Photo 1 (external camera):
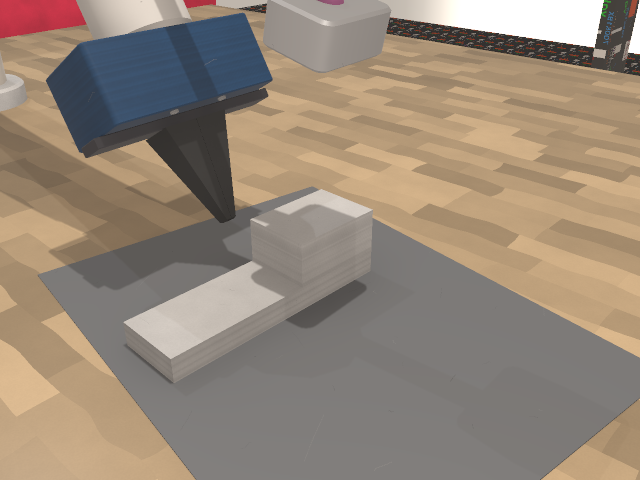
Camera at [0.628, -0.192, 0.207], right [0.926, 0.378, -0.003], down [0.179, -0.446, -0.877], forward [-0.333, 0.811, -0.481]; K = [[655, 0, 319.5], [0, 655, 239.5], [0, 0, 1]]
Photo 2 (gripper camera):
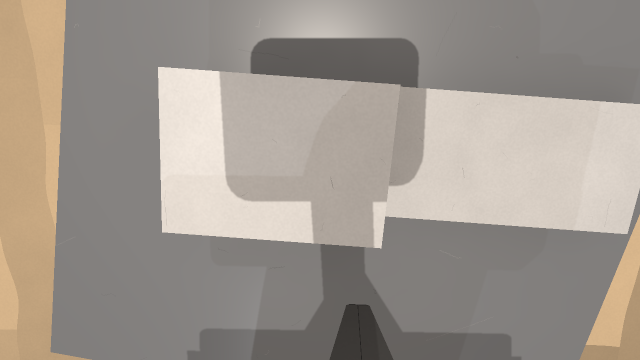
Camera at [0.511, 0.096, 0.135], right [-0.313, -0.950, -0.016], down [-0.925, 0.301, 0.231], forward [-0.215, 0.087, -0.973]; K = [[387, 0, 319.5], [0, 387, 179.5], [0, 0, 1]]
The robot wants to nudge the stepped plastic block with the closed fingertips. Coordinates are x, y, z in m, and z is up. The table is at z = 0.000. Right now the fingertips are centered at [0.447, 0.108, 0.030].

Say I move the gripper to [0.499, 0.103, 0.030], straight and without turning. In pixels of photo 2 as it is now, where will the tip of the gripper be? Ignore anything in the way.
[314, 139]

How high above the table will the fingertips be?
0.030 m

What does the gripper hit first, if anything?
The stepped plastic block
